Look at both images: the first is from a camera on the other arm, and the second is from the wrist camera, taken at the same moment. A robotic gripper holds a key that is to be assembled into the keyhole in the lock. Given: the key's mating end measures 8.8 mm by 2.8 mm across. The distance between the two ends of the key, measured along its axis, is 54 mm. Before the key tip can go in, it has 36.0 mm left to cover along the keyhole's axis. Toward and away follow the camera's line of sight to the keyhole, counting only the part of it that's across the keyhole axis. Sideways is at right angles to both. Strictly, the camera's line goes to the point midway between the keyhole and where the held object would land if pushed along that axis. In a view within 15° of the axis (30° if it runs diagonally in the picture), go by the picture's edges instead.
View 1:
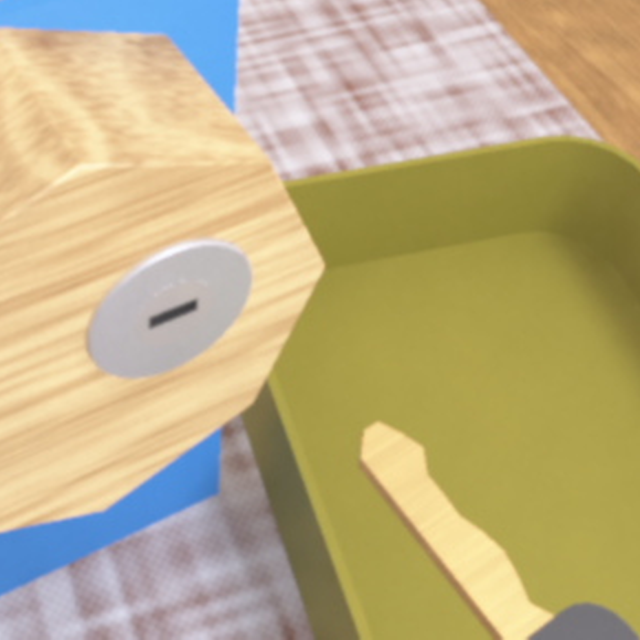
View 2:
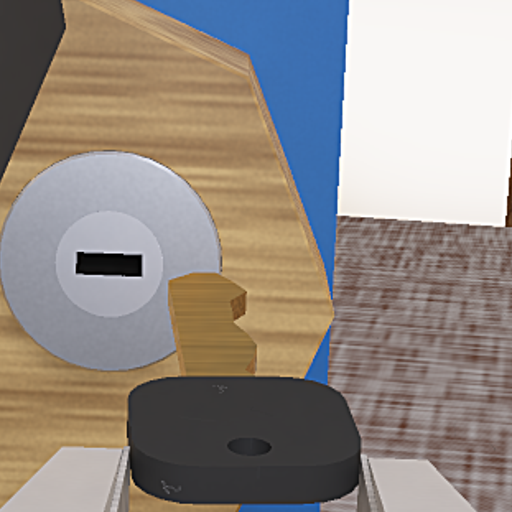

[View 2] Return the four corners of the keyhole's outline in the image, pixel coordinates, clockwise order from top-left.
(76, 251), (142, 254), (142, 276), (76, 274)

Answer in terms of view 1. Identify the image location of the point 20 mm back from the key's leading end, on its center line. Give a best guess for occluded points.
(463, 547)

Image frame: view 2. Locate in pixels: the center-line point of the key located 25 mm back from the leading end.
(223, 362)

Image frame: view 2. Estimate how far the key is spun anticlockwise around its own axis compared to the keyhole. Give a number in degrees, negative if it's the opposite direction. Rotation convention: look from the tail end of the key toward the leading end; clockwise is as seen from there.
0

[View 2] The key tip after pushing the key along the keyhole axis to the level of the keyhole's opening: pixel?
(210, 228)

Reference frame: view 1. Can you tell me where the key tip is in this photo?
(369, 430)

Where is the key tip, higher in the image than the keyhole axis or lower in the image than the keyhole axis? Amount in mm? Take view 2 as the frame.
4.9 mm higher

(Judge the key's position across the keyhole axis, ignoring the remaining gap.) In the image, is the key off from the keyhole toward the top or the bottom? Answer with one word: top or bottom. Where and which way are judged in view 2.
top

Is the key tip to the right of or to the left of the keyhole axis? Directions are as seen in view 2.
Right

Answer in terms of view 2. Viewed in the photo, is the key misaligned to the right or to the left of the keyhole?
Right

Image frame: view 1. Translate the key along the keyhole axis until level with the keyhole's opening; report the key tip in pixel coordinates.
(245, 262)

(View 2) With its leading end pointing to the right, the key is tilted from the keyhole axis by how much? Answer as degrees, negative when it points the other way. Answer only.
-6

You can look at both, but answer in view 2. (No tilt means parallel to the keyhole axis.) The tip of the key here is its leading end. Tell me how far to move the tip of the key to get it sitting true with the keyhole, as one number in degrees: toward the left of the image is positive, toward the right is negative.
-6°

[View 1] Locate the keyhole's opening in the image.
(173, 313)

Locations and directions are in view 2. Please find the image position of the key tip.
(203, 283)

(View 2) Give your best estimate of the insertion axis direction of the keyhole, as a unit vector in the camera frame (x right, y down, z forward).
[0.00, -0.29, 0.96]

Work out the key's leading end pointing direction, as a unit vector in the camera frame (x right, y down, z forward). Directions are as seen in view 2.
[-0.10, -0.41, 0.91]

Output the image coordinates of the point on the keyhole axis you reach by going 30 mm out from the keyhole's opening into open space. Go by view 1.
(266, 457)

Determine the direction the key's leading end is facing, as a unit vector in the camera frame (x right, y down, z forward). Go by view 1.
[-0.54, -0.61, 0.58]

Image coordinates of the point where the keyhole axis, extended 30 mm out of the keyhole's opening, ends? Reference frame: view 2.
(90, 313)

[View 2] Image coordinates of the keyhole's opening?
(109, 264)

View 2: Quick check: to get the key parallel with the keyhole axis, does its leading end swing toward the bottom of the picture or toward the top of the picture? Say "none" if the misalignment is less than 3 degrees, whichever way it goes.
Down

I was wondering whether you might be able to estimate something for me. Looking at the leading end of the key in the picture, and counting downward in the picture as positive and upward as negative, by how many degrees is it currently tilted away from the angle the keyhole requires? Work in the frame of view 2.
-7°

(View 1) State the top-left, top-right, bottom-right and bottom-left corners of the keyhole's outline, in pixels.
(148, 317), (197, 297), (197, 309), (148, 329)

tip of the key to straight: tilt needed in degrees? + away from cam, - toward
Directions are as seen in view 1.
+9°

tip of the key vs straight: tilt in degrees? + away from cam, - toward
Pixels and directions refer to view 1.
-9°
